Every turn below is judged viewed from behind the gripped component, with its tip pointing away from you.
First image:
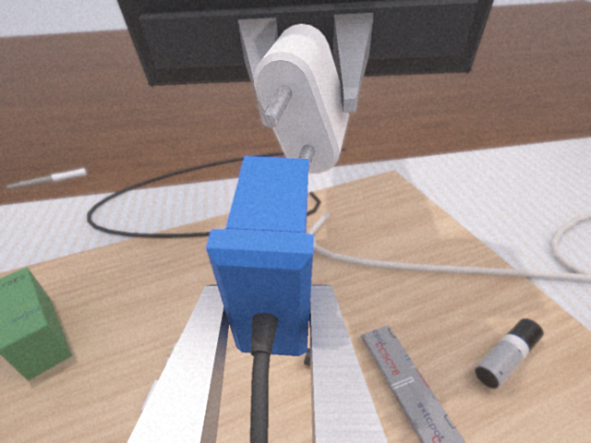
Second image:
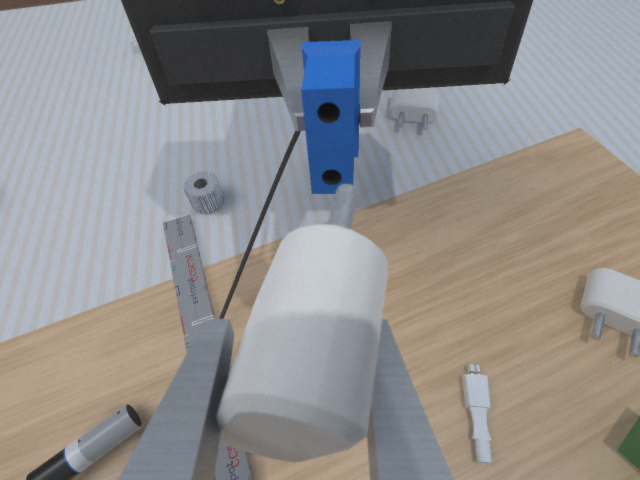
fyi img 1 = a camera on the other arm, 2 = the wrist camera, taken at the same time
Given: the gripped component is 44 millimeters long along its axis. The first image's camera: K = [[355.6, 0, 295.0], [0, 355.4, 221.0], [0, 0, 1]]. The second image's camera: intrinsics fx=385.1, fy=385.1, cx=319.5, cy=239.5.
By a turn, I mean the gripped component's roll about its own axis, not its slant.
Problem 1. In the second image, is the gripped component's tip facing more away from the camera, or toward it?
away
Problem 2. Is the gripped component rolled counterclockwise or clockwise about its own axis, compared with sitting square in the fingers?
clockwise
